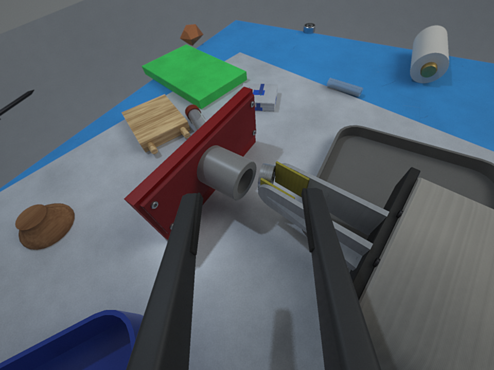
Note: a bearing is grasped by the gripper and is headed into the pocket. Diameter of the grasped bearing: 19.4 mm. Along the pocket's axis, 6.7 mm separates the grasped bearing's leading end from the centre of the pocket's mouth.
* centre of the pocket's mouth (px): (245, 181)
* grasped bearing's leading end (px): (261, 175)
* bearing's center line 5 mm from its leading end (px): (267, 177)
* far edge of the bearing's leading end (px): (263, 177)
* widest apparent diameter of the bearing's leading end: 26 px
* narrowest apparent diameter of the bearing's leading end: 5 px
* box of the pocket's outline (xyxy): [237, 168, 252, 193]
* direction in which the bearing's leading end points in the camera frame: [-0.95, -0.20, 0.22]
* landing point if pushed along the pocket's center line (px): (253, 172)
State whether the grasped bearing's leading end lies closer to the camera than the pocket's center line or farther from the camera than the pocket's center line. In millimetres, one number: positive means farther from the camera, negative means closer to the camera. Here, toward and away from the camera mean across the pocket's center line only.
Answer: +6.7
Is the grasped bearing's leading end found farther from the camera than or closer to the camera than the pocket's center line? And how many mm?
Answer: farther, 6.7 mm
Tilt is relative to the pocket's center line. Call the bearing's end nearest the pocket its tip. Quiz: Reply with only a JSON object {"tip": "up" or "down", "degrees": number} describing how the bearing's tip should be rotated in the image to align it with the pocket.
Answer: {"tip": "up", "degrees": 14}
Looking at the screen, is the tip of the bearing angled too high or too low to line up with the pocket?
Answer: Too low
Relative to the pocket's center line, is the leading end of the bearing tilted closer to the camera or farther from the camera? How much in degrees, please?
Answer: closer, 8°
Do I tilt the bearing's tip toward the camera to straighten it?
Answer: No.
